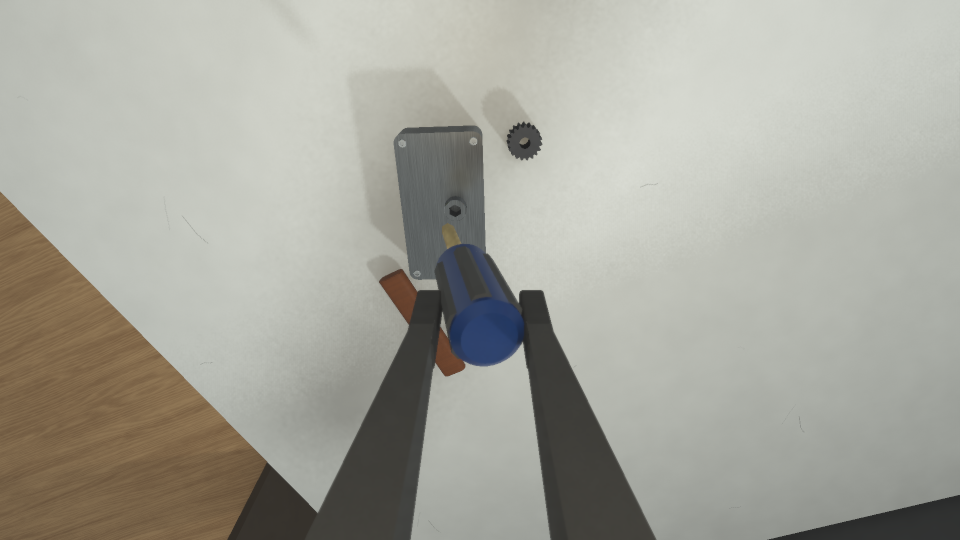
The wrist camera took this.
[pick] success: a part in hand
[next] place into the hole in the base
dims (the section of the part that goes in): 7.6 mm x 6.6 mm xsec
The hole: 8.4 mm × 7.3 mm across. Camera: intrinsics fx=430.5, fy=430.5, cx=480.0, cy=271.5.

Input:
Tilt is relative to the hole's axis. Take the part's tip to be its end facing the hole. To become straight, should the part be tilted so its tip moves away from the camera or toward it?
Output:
It should be tilted so its tip moves toward the camera.
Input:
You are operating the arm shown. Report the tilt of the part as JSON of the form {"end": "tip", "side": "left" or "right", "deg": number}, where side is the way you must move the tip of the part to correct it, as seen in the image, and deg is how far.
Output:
{"end": "tip", "side": "right", "deg": 9}
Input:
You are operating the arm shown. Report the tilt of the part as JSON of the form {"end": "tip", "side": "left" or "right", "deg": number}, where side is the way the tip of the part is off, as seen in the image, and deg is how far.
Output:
{"end": "tip", "side": "left", "deg": 9}
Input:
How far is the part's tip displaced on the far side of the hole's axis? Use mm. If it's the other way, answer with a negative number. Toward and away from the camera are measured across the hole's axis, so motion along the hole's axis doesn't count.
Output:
-0.4
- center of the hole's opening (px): (455, 210)
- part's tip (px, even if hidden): (447, 229)
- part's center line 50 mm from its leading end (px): (459, 259)
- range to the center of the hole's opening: 27.6 cm
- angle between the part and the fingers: 12°
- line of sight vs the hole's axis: 20°
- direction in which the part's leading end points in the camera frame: [-0.18, -0.37, 0.91]
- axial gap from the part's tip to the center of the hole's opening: 33.2 mm
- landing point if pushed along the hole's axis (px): (451, 209)
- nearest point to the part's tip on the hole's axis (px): (452, 230)
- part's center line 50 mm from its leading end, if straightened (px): (440, 270)
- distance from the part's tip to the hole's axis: 2.5 mm
